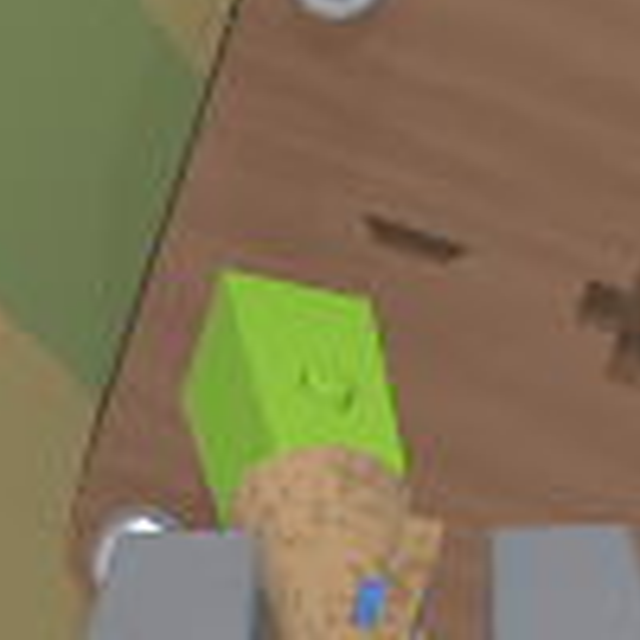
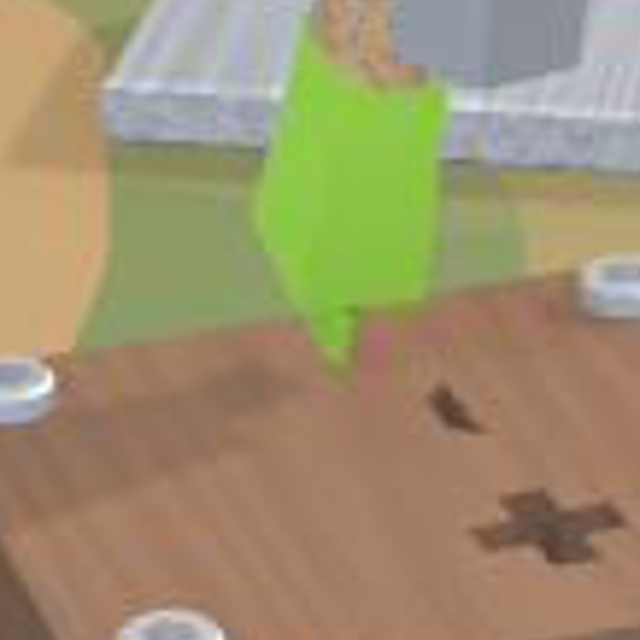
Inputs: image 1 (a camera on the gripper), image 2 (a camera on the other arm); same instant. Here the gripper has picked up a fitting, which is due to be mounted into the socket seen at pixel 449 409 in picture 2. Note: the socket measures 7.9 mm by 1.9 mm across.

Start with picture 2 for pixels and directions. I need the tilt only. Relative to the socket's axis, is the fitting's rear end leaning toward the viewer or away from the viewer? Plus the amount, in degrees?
toward, 11°

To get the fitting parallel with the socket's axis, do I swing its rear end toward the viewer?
no

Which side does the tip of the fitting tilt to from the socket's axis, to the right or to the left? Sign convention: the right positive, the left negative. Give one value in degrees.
-9

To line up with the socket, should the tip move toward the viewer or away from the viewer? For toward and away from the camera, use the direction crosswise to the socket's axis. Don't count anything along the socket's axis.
toward

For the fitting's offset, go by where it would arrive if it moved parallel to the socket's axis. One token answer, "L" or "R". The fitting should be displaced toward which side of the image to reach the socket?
R
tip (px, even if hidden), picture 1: (260, 295)
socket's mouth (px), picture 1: (415, 246)
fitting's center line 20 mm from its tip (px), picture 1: (309, 474)
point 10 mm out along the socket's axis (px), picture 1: (411, 329)
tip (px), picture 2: (321, 338)
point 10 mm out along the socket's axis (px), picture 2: (450, 271)
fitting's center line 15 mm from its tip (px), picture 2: (355, 156)
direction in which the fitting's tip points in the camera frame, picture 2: [-0.16, 0.88, 0.44]
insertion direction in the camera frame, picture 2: [0.00, 0.96, 0.28]
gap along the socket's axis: 2 mm
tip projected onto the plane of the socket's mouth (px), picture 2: (321, 363)
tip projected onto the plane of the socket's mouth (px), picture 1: (262, 280)
